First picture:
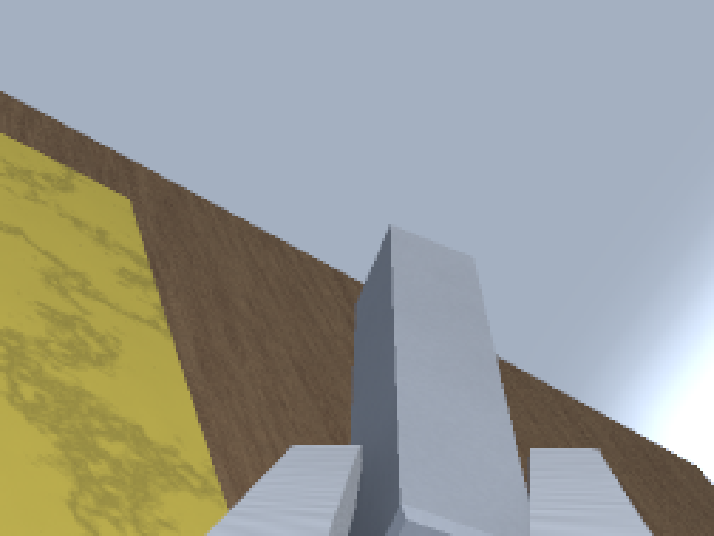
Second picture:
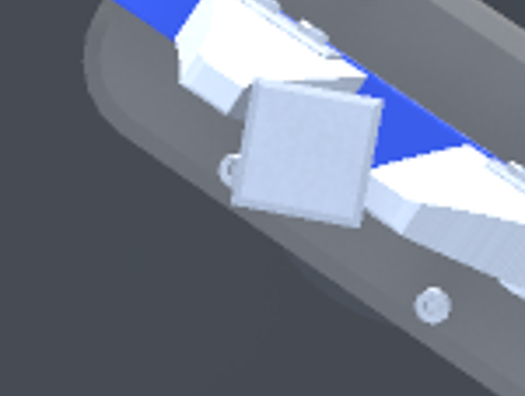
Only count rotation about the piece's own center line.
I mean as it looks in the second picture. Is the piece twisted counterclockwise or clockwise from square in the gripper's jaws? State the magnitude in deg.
24° counterclockwise

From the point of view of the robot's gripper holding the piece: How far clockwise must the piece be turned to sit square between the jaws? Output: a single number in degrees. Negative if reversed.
-24
